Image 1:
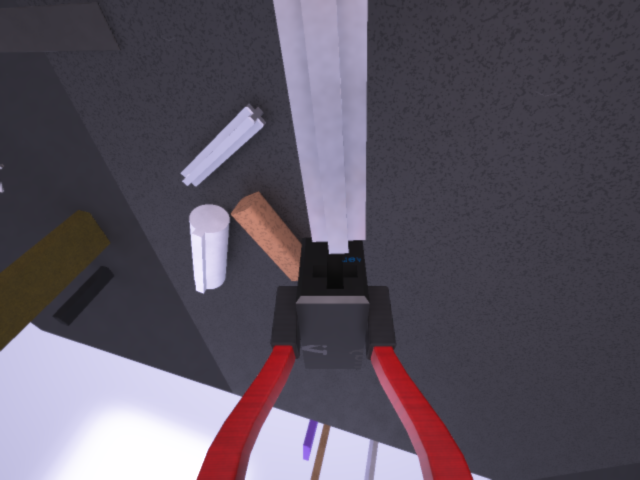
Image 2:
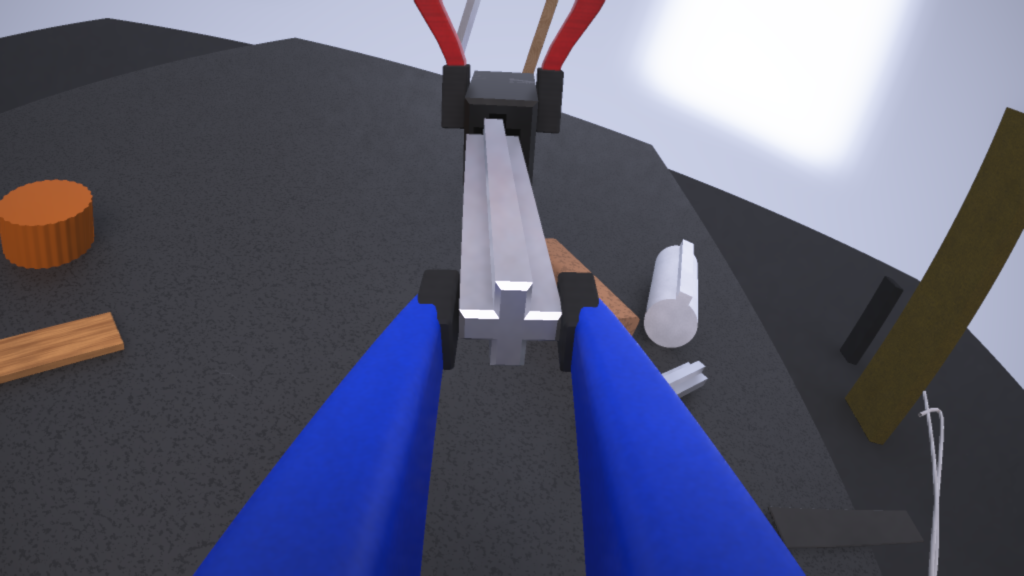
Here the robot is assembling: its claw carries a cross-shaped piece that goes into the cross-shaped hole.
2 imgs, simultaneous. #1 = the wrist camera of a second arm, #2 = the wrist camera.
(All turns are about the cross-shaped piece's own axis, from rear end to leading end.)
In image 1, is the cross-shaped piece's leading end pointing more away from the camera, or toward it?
away

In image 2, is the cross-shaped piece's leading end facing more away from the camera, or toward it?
away

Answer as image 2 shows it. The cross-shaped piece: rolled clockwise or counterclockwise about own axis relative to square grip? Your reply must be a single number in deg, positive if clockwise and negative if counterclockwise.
3

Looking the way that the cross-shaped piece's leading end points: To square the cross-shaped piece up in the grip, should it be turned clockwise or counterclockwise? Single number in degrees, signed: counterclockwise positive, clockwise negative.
3
